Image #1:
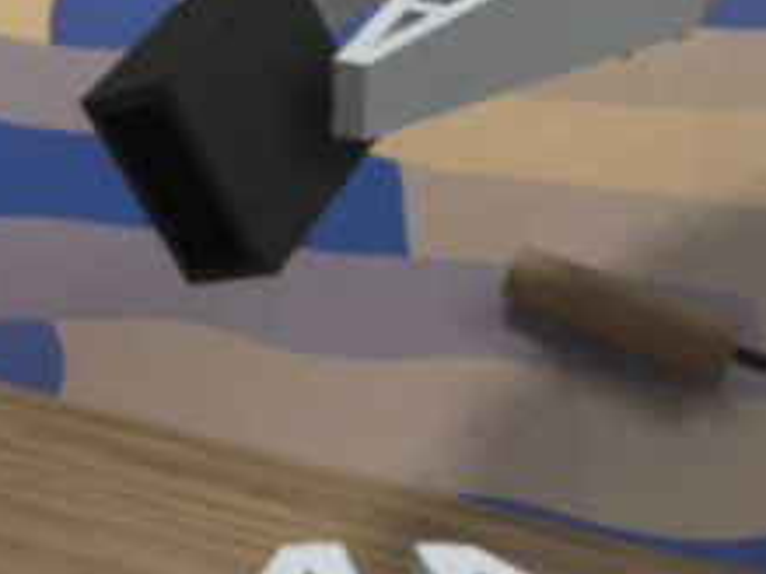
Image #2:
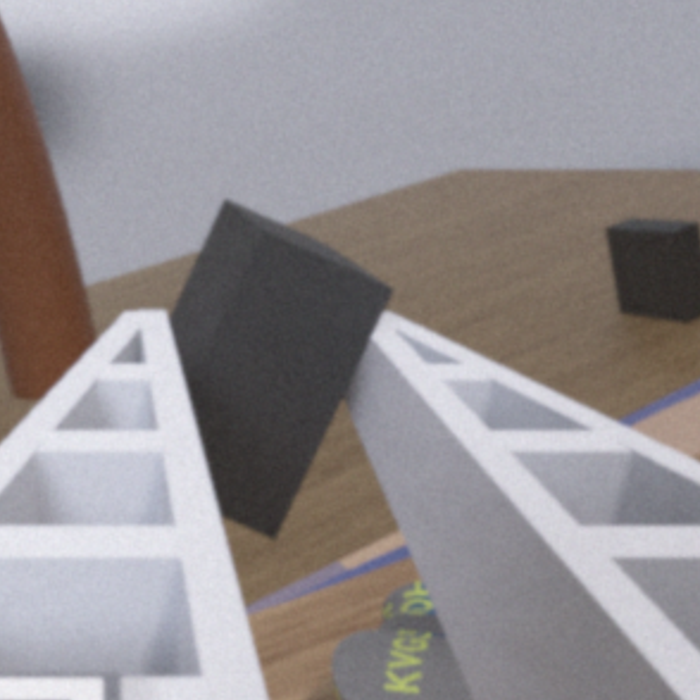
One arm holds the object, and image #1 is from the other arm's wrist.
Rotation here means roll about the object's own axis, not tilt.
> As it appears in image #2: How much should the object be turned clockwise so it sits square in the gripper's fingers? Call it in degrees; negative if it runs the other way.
-24
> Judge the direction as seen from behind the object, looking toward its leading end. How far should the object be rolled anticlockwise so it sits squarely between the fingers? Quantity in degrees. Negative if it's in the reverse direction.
24
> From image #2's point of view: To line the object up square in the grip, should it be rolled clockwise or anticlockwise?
Anticlockwise
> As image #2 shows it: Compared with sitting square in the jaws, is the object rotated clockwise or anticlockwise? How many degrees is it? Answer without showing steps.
Clockwise, 24°
